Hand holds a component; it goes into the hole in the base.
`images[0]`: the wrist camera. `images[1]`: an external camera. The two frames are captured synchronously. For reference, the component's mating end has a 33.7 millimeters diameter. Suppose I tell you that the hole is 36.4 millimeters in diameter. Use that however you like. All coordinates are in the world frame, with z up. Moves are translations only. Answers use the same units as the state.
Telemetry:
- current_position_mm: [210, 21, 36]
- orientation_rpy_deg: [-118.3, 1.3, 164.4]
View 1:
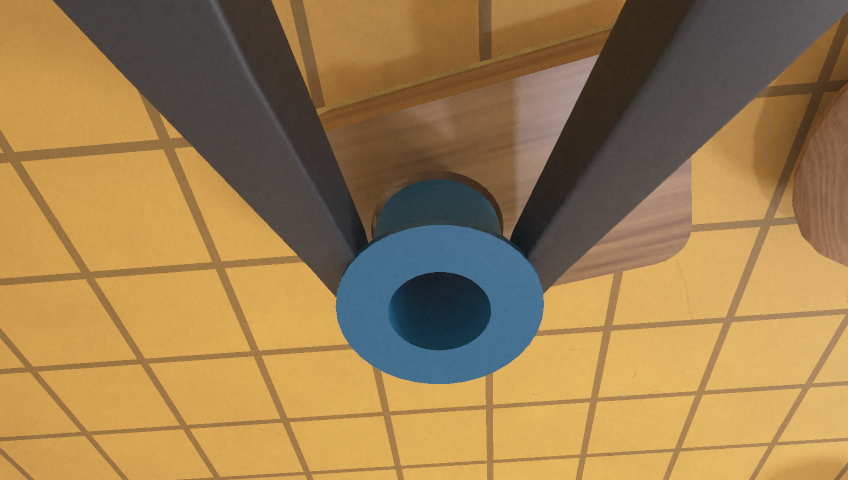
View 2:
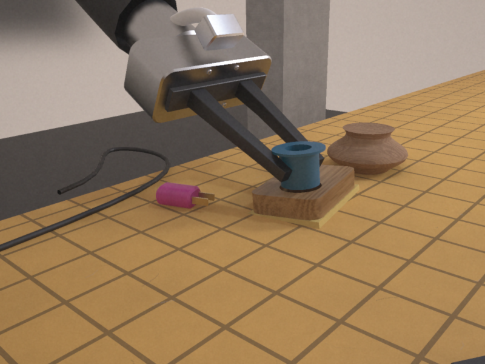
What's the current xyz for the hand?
[210, 21, 36]
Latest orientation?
[-118.3, 1.3, 164.4]
